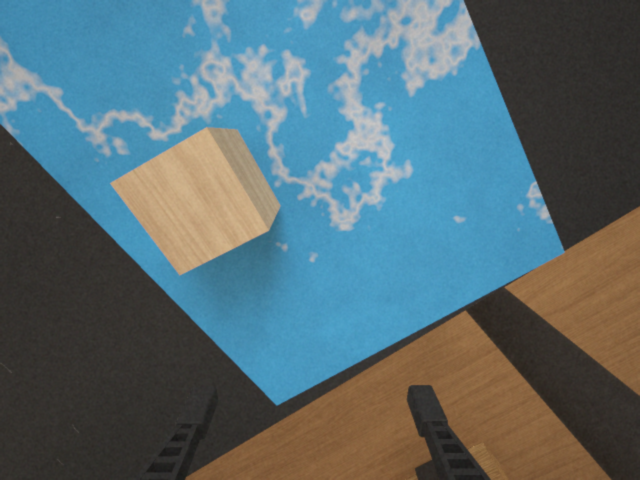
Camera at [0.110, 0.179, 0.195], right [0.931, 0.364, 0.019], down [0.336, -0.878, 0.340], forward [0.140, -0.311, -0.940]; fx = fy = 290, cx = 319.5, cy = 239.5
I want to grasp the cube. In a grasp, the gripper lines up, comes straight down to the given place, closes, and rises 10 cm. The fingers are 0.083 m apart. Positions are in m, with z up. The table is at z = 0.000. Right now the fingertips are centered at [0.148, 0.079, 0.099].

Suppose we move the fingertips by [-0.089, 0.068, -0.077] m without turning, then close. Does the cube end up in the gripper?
No

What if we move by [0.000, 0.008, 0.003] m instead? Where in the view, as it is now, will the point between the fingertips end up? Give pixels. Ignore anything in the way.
[320, 385]

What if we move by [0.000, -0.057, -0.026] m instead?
[278, 426]

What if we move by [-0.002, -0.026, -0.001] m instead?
[290, 429]

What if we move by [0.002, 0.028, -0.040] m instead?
[335, 294]

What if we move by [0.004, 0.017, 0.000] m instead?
[335, 367]

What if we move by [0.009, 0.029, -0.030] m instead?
[349, 308]
